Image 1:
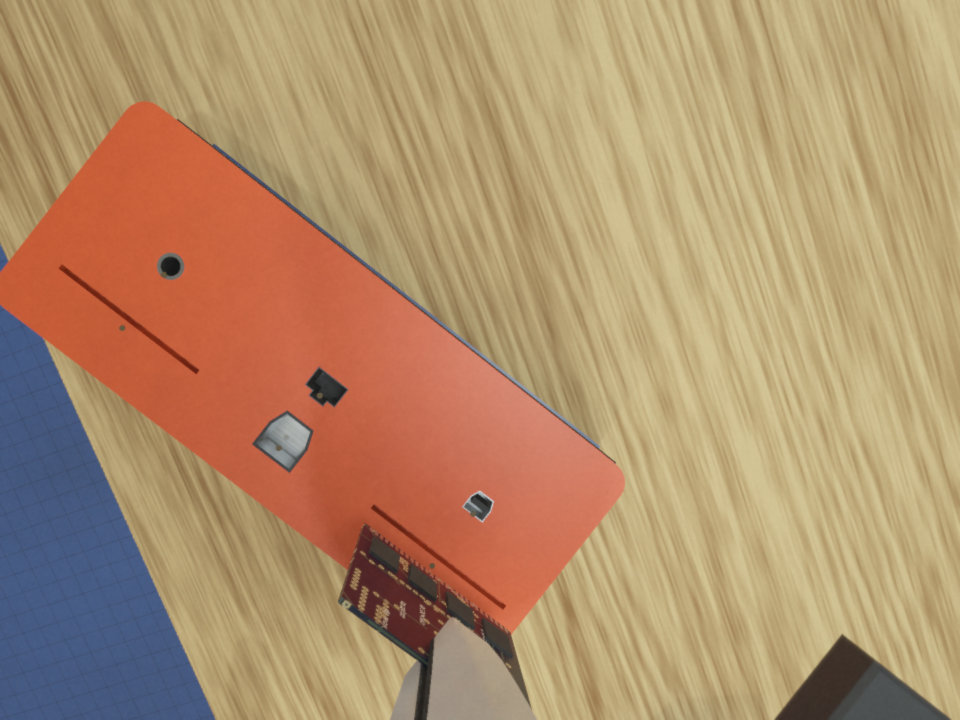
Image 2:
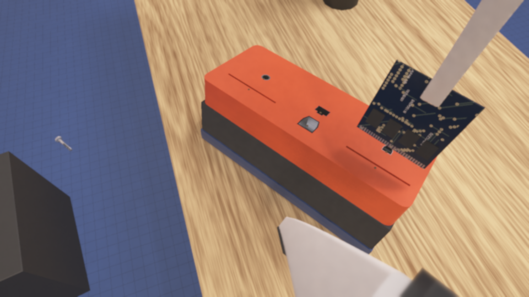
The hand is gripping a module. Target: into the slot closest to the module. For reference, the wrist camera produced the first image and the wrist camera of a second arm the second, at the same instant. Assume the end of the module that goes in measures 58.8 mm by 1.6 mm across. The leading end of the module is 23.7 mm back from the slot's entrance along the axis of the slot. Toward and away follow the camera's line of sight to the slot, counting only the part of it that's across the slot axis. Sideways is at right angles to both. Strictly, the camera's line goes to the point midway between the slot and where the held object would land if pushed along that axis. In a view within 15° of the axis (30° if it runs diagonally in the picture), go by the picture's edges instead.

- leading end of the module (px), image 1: [436, 579]
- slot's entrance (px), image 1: [438, 557]
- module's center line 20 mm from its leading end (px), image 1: [437, 602]
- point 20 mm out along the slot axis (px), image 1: [436, 575]
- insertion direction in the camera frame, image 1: [-0.02, -0.03, 1.00]
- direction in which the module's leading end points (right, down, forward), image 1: [-0.07, -0.04, 1.00]
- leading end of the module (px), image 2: [389, 147]
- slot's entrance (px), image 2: [377, 165]
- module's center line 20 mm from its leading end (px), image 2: [402, 129]
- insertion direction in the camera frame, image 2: [-0.13, 0.63, 0.76]
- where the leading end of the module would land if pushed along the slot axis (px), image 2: [377, 165]
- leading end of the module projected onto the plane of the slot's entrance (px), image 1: [439, 556]

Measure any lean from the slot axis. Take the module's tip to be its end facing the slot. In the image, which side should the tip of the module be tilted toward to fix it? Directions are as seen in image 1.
Right

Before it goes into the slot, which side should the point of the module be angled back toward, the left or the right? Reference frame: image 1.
It should be angled back toward the right.

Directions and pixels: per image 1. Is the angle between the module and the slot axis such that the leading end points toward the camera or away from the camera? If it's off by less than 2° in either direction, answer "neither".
neither

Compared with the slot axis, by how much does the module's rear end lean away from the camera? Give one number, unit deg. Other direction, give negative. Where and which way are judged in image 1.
0

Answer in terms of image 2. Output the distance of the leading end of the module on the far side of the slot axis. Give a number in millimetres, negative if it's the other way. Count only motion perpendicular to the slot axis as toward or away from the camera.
0.2
